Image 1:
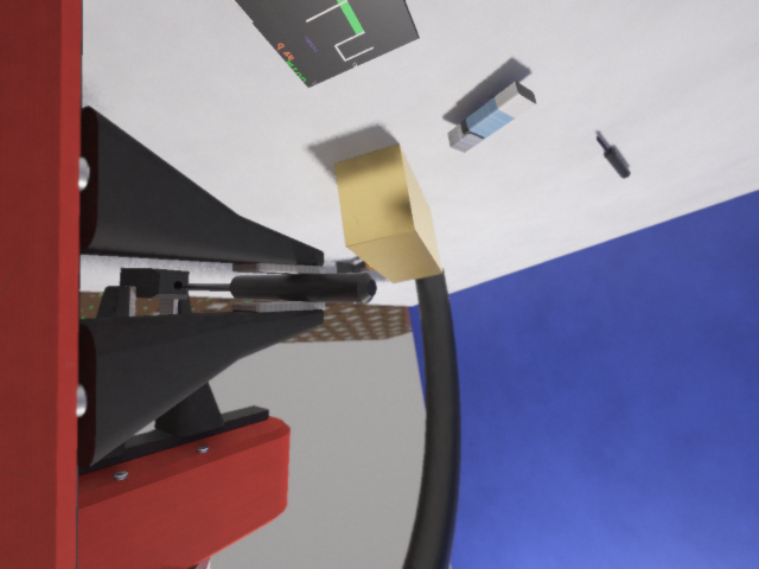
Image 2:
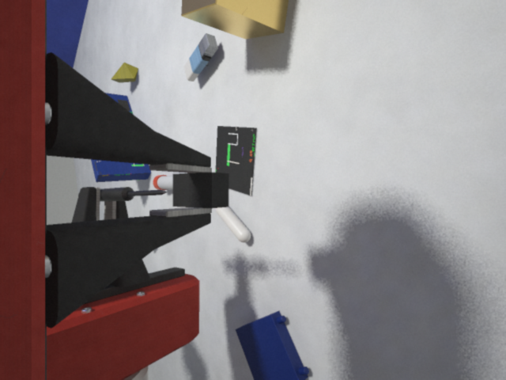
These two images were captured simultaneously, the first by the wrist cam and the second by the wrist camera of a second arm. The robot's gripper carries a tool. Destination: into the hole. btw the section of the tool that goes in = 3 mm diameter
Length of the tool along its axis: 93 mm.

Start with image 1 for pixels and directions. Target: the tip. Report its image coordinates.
[183, 287]
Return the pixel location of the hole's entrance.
[178, 285]
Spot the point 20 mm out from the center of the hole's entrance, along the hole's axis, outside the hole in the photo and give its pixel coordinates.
[207, 287]
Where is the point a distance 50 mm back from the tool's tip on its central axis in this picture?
[266, 287]
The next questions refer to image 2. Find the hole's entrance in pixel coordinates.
[178, 186]
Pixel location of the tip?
[166, 192]
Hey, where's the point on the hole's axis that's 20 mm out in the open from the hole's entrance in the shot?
[153, 186]
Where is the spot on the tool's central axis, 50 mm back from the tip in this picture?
[115, 194]
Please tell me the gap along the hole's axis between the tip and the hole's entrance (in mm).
8.6 mm
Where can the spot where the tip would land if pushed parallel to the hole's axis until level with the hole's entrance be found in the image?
[177, 192]
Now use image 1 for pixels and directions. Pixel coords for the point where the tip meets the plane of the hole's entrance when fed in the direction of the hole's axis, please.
[171, 286]
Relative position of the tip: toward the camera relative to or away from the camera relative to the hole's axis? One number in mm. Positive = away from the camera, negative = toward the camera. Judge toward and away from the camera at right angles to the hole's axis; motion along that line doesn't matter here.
-3.0
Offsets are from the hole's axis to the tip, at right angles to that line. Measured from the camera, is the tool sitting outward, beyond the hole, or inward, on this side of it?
Inward
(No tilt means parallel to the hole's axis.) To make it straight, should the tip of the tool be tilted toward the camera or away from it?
The tip should be tilted 2° toward the camera.
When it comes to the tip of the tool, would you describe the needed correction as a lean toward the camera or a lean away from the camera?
Toward
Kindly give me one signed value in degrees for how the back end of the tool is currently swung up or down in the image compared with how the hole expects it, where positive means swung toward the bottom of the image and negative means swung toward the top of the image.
-2°
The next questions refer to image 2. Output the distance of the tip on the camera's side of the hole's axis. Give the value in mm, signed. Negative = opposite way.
0.6
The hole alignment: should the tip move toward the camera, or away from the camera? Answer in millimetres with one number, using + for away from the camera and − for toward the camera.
0.6
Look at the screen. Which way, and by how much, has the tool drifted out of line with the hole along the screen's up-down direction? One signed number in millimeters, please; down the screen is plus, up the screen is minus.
+3.0 mm
